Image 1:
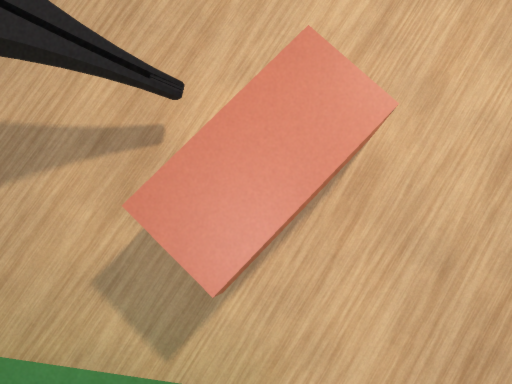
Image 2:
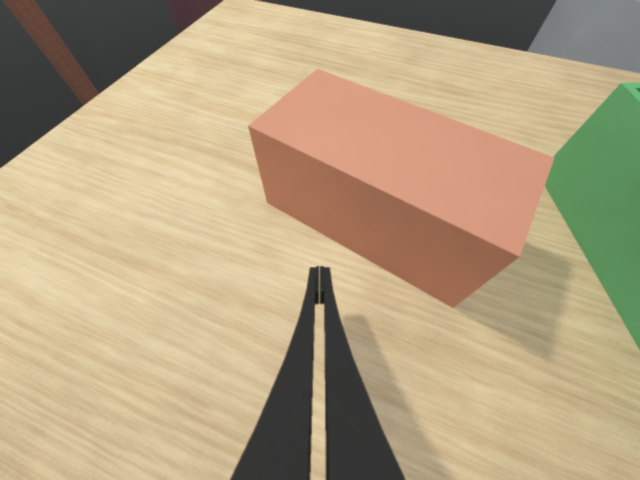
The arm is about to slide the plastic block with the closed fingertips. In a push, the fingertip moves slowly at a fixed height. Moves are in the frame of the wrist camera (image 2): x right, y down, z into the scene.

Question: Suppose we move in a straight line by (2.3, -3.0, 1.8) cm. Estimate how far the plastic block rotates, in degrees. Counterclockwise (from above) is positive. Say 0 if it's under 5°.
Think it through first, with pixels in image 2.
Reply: The push goes from (319, 272) to (371, 201).
In image 2, it goes mostly up.
The center of mass is at (383, 184).
The push's line passes through the center of mass.
Pushing up, through the center of mass, slides it with almost no turn.
Answer: 0
